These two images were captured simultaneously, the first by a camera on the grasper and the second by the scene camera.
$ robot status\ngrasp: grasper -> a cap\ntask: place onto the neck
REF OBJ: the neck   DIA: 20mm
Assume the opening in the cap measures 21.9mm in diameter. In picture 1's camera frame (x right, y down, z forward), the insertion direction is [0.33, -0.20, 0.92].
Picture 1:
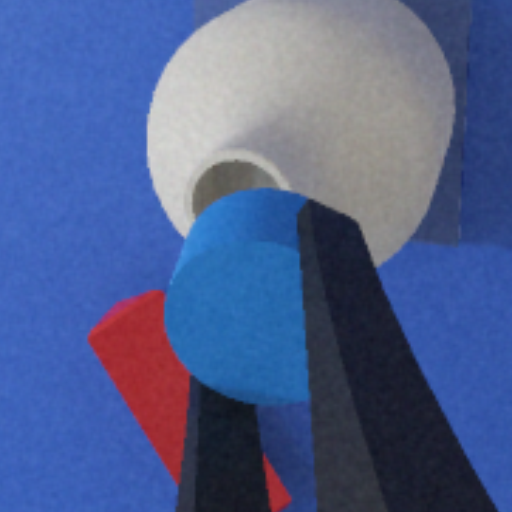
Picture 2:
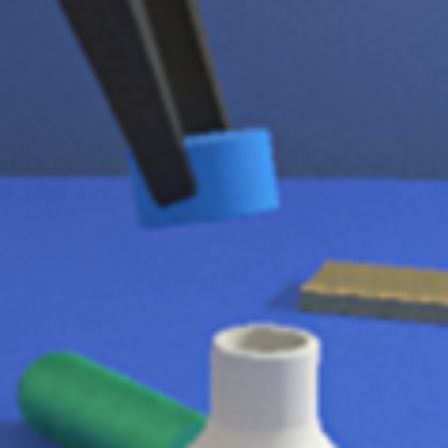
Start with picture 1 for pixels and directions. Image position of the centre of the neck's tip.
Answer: (238, 207)
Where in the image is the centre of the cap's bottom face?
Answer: (271, 267)
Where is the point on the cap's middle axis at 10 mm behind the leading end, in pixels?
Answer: (263, 306)
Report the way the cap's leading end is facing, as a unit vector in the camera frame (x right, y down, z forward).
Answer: [0.22, -0.40, 0.89]
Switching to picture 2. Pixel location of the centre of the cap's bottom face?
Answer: (208, 216)
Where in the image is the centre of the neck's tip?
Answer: (264, 340)
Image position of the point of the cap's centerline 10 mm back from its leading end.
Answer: (200, 163)
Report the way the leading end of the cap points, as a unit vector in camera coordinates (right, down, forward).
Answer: [0.13, 0.99, 0.08]
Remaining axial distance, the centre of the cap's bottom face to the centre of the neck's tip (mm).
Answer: 25 mm
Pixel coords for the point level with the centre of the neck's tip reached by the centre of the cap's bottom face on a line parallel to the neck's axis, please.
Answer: (206, 344)
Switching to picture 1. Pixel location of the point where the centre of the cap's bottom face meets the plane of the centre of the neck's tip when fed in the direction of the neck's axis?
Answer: (304, 215)
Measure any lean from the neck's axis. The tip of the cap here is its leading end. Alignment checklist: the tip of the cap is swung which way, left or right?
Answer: left
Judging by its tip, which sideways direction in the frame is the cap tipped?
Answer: Left
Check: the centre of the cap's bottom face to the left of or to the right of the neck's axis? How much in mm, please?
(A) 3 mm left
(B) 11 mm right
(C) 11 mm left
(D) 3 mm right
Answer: B
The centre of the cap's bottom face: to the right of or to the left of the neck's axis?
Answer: right
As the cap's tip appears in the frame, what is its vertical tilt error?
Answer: Tip tilted up
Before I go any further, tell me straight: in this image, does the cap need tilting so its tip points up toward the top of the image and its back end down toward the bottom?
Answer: No
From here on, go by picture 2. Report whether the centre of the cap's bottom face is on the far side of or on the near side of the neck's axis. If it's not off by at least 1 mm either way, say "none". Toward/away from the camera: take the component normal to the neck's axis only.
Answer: near side
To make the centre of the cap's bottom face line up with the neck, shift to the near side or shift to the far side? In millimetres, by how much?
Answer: far side, 3 mm
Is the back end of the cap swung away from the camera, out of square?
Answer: Yes
